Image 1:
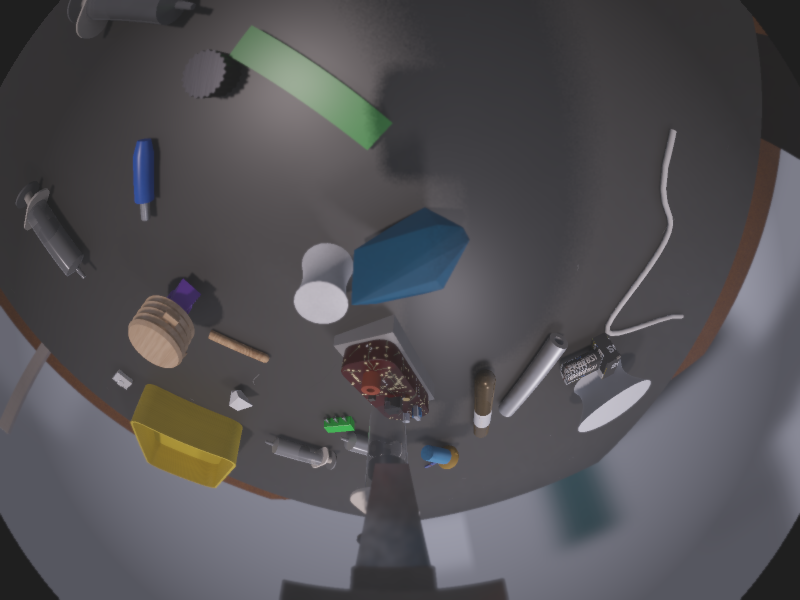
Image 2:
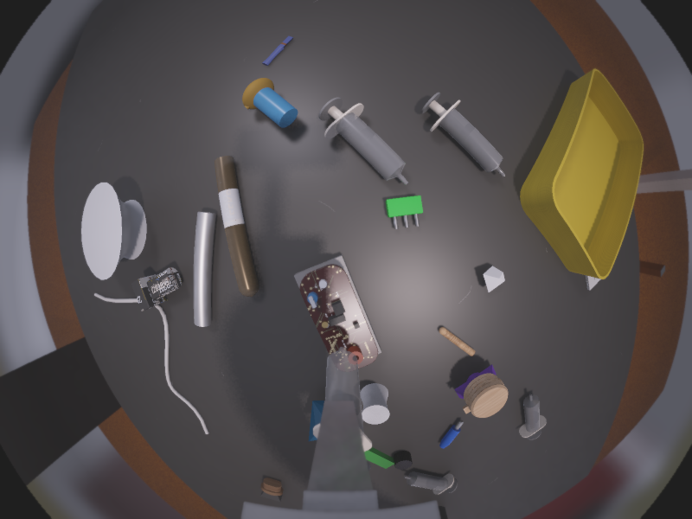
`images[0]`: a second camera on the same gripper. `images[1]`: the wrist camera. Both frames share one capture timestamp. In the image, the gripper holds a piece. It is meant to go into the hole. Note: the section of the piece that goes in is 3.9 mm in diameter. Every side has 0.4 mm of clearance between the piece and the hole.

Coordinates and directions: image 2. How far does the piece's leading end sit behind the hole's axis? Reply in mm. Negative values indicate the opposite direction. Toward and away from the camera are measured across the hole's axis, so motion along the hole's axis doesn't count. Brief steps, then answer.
Image 2: tip at (342, 348), hole at (355, 358)
Image 1: tip at (387, 402), hole at (370, 390)
Let g be the gap along the axis, d the offset away from image 2's camera, and s the offset to the right in image 2
s ≈ -7.6 mm
In image 2 it looks -8.4 mm out along the axis: 0.47 g + 0.88 d + 0.04 s = -8.4
In image 1 it looks 6.1 mm out along the axis: 0.88 g - 0.46 d + 0.14 s = 6.1
Solving: g = 2.6 mm, d = -10.6 mm
Answer: -10.6

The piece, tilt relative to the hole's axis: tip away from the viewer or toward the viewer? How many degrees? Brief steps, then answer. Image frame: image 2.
If it were straight, the piece would be seen about 25° from end-on
It's seen about 44° from end-on
Its tail end leans 44 - 25 = 19° away from the viewer, so its tip points toward the viewer
Answer: Toward, 19°

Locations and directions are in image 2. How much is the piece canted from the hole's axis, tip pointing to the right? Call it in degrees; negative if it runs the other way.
6
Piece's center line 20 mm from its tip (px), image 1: (387, 429)
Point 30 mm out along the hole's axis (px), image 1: (365, 441)
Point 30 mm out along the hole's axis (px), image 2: (361, 381)
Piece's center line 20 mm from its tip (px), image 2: (342, 371)
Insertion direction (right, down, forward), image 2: [-0.07, -0.07, 1.00]
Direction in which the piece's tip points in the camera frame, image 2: [-0.03, -0.39, 0.92]
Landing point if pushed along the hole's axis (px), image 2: (341, 346)
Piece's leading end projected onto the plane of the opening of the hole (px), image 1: (387, 398)
